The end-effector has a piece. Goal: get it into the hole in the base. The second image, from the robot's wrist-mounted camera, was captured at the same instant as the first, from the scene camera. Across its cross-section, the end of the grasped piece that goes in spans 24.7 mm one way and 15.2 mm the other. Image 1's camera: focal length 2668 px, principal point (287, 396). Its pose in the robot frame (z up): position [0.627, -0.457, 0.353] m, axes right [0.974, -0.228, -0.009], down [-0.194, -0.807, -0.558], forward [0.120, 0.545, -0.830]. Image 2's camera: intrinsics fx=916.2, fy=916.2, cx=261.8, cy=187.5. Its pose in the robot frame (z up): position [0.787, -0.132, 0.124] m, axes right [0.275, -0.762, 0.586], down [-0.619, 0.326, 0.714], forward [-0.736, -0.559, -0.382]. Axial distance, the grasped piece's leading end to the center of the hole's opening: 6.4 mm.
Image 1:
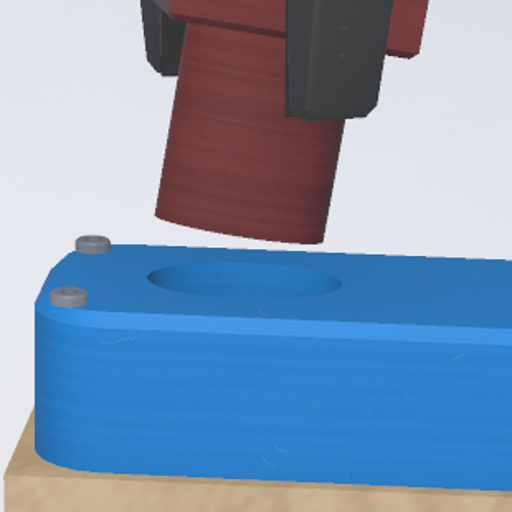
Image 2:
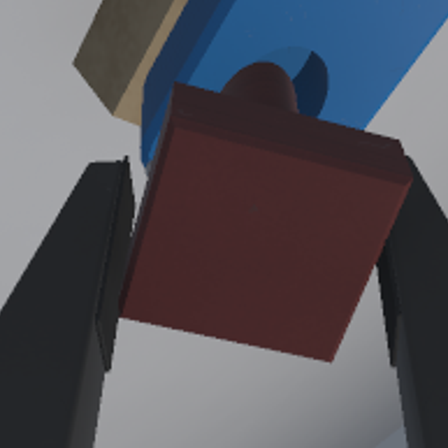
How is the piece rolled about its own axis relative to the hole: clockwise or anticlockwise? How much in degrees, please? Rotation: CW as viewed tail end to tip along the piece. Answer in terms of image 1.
Anticlockwise, 11 deg
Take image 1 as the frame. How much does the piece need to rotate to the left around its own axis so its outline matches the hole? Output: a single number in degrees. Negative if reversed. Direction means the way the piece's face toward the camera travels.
11
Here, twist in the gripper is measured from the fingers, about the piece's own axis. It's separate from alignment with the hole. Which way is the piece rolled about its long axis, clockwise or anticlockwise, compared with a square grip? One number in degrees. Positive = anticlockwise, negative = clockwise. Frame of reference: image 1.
-18
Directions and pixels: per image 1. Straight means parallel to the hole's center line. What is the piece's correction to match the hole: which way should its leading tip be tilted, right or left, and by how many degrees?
Right, 8 degrees
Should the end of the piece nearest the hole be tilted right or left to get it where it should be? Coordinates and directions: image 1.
right
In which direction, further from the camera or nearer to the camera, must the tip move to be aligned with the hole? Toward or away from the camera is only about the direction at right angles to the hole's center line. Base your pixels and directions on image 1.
Nearer
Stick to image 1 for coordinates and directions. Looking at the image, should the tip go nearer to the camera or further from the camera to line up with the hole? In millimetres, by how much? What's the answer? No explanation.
Nearer, 4.4 mm
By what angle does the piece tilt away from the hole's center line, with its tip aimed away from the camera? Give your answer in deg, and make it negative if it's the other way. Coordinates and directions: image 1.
-6
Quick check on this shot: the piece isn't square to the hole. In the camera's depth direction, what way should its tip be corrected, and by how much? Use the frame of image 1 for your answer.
Away from the camera, 6°
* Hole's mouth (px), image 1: (244, 280)
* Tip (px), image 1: (239, 228)
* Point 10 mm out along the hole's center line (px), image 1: (246, 212)
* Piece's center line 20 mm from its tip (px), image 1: (263, 90)
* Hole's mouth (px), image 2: (272, 106)
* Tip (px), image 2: (251, 122)
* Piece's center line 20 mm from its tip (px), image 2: (254, 176)
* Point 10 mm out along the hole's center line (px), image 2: (276, 138)
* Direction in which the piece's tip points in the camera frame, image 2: [-0.03, -0.50, 0.86]
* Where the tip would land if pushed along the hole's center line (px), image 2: (249, 102)
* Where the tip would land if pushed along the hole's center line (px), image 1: (238, 271)
